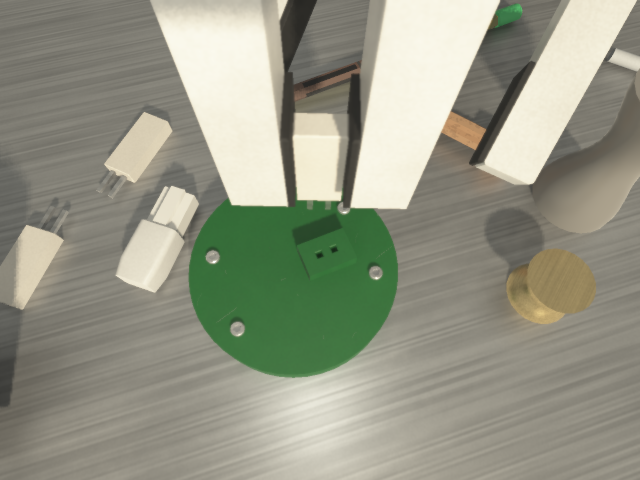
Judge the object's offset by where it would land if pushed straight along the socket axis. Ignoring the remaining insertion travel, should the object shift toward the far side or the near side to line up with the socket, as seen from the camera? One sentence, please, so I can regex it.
It should shift toward the near side.
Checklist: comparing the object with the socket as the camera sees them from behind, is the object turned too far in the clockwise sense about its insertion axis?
Yes
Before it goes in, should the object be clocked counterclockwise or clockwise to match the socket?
counterclockwise
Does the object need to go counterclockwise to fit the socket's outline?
Yes
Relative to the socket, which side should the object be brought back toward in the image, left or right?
Right
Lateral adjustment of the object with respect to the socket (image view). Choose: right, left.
Right
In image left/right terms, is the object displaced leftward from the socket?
Yes
